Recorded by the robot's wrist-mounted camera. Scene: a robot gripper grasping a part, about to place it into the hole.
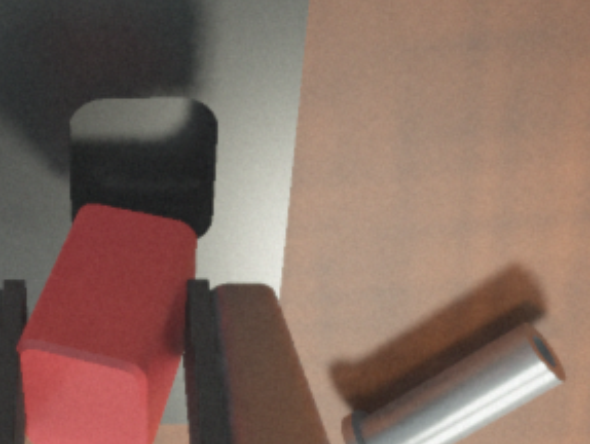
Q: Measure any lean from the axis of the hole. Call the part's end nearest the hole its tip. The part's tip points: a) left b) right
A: b
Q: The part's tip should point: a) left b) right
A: a
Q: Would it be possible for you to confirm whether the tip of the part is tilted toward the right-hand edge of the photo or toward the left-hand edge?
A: It is tilted toward the right-hand edge.
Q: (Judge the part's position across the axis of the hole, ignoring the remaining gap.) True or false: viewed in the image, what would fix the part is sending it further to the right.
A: True
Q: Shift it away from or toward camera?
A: Toward
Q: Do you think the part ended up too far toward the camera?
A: No
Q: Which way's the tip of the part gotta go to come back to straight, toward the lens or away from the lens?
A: Away
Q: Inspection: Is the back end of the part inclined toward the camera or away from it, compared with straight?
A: The back end is inclined 5° away from the camera.
